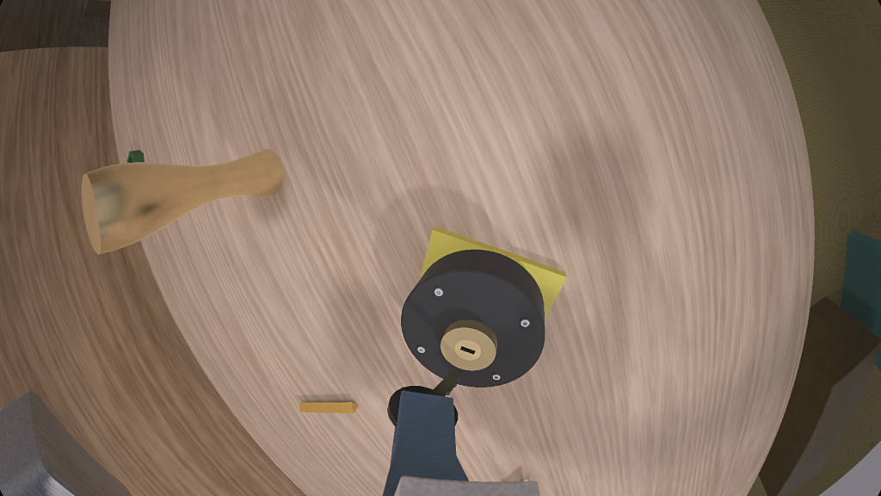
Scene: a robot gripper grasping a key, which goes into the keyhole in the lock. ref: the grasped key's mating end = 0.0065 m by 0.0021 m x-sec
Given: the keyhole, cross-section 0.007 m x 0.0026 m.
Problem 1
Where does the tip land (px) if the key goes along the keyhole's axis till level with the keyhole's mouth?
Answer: (462, 362)
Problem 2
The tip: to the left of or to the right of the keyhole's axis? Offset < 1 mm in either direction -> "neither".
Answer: neither
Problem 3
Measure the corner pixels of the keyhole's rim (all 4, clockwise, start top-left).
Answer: (461, 345), (475, 350), (473, 354), (460, 349)
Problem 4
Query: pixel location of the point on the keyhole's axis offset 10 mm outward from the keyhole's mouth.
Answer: (463, 364)
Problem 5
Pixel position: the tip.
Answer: (458, 373)
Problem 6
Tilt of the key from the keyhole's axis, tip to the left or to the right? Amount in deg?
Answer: right, 13.6°
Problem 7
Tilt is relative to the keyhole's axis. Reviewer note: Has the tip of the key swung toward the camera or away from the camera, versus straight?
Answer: The tip has swung 12.6° away from the camera.
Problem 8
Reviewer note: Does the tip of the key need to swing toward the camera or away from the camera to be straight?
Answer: The tip needs to swing 12.6° toward the camera.
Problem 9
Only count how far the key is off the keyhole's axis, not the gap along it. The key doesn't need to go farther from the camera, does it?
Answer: No, it doesn't.
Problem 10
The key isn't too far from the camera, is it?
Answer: Yes, it is.
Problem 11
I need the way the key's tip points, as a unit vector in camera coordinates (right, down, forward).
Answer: [0.44, -0.09, 0.89]
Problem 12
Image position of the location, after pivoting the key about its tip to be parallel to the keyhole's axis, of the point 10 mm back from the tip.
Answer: (453, 388)
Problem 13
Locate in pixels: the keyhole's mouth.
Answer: (467, 350)
